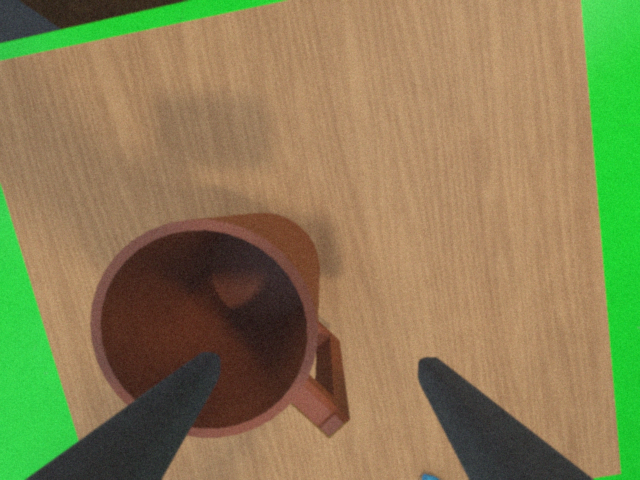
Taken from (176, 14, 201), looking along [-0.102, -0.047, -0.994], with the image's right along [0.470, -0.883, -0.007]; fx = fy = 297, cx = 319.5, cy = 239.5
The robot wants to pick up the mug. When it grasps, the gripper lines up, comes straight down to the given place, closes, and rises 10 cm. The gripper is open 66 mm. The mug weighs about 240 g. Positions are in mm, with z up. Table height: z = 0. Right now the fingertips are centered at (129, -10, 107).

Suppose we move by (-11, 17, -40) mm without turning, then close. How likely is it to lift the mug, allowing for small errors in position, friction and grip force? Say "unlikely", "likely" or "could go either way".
likely

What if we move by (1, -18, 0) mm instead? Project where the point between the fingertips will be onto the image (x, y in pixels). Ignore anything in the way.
(367, 388)

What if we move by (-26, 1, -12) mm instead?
(285, 404)

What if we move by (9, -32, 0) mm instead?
(415, 386)

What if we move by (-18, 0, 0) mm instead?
(293, 412)
